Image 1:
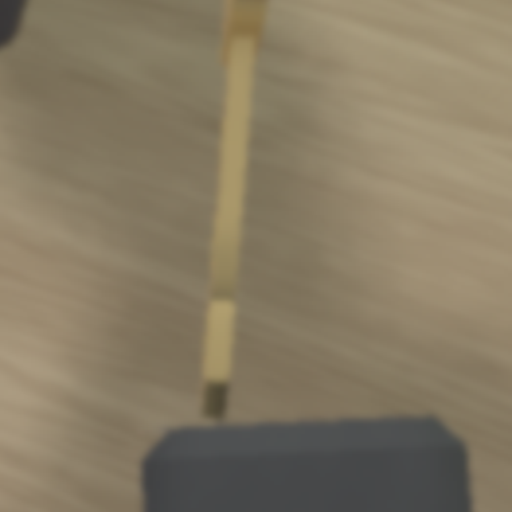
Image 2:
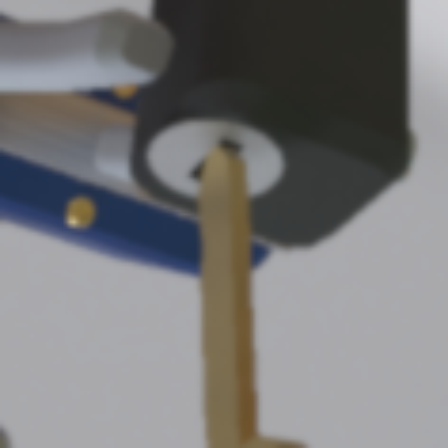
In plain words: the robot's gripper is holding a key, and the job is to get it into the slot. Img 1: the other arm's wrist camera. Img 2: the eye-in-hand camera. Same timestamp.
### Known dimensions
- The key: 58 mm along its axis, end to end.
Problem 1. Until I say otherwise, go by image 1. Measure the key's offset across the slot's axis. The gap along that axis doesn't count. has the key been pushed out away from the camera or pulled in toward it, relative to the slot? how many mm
pushed out away from the camera, 2.6 mm
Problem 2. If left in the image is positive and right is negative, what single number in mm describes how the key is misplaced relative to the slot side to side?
+0.7 mm
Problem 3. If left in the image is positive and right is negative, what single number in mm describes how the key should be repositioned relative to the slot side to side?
-0.7 mm
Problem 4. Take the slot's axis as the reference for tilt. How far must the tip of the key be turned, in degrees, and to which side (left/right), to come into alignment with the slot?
7 degrees, right
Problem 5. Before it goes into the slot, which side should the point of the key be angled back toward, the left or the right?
It should be angled back toward the right.
